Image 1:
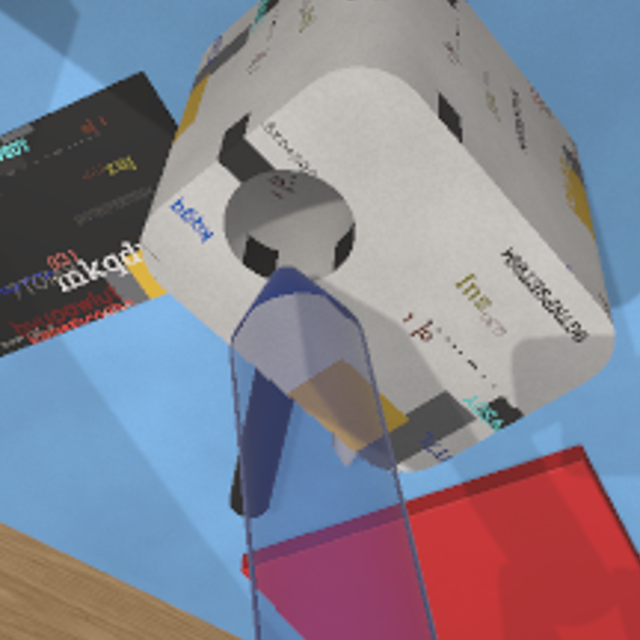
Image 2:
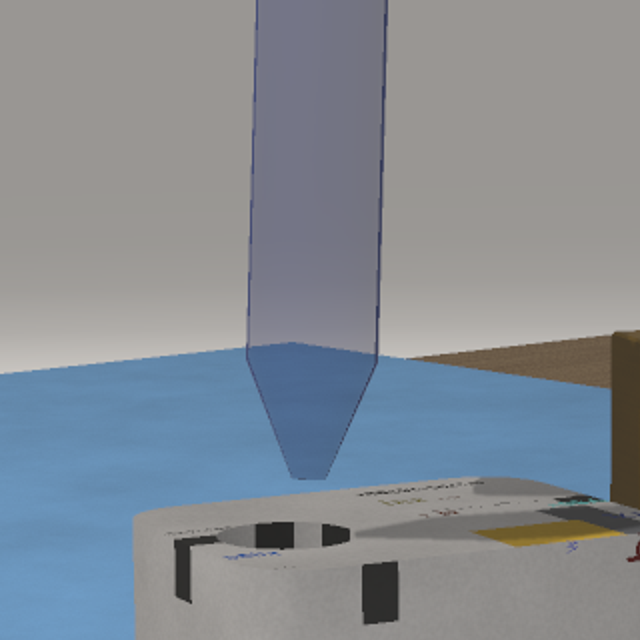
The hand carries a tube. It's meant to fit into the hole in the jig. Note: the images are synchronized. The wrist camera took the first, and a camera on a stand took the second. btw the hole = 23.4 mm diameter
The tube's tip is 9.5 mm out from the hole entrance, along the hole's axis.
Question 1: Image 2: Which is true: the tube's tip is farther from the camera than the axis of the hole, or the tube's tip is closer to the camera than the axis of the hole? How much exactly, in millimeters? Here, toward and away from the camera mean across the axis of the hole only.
0.8 mm closer

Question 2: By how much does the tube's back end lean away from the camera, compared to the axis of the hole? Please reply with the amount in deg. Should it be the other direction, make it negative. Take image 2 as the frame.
10

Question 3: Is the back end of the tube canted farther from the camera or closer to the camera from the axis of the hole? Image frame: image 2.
farther

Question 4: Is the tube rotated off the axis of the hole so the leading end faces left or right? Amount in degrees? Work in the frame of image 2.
2° left

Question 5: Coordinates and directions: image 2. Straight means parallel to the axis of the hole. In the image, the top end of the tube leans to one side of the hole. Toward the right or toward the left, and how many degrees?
Toward the right, 2°

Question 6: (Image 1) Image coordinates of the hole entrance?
(289, 229)

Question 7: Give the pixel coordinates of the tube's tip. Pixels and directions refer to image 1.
(286, 278)

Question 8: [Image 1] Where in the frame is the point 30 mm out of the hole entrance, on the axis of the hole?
(272, 335)

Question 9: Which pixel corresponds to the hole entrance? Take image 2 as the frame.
(286, 535)

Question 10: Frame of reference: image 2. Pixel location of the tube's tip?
(308, 479)

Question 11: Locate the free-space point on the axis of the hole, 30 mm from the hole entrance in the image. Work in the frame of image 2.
(283, 355)

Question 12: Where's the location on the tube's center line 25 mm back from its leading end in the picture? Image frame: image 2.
(312, 327)

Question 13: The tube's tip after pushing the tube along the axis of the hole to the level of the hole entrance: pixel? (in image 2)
(309, 536)

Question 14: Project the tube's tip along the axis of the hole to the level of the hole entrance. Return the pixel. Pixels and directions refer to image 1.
(291, 247)

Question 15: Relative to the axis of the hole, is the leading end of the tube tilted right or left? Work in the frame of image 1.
left
